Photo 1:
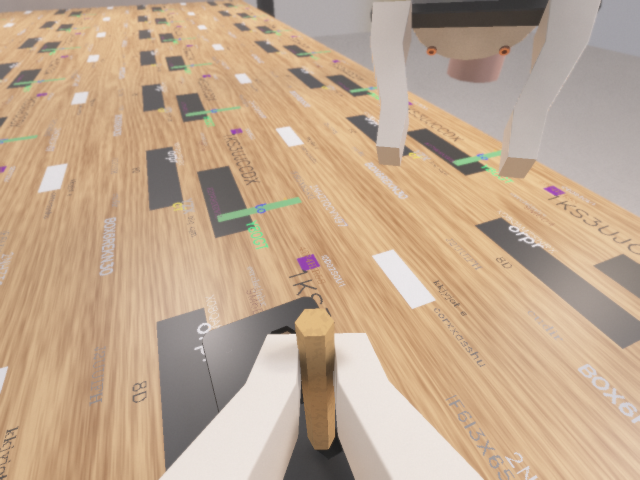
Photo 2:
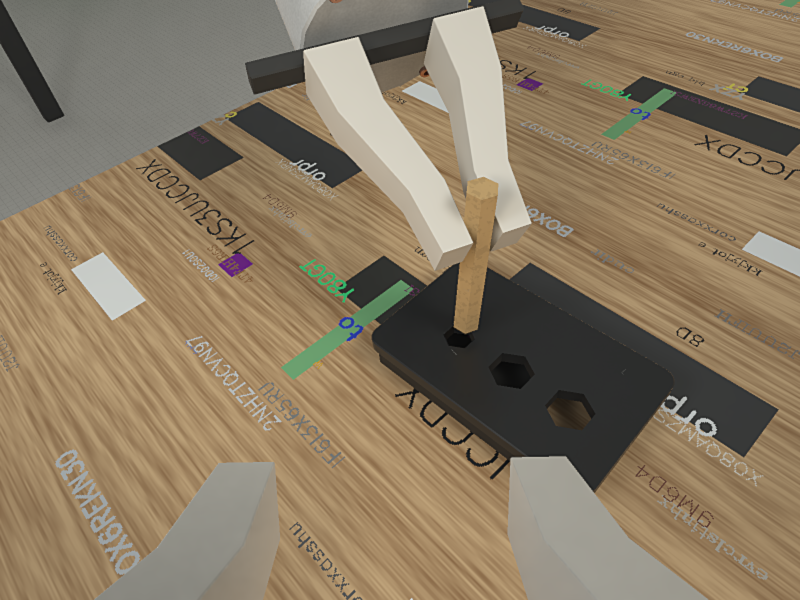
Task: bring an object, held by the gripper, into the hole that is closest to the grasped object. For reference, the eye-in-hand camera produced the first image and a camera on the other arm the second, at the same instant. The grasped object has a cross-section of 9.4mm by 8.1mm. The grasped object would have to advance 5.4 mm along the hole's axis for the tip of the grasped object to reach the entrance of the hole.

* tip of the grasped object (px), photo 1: x=321, y=436
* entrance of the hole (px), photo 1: x=329, y=440
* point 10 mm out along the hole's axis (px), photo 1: x=329, y=430
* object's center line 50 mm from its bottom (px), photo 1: x=315, y=346
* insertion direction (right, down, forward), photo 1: [0.00, 0.75, 0.66]
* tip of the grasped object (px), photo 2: x=466, y=322
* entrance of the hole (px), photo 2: x=459, y=335
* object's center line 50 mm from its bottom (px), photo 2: x=479, y=215
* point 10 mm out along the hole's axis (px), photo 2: x=459, y=317
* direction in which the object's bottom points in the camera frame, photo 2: [0.02, 0.62, 0.78]
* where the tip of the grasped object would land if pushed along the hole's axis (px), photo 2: x=465, y=332
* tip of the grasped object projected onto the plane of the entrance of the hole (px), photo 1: x=321, y=442

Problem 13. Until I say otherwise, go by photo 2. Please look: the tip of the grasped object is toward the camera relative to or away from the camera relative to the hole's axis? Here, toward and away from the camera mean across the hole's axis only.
away

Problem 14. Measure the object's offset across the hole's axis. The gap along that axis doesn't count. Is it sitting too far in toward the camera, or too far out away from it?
Too far out away from it

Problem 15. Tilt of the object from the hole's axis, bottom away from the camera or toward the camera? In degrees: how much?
away, 3.3°

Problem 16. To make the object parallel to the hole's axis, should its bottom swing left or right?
right

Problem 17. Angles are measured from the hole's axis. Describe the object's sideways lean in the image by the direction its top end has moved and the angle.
Right, 3.4°
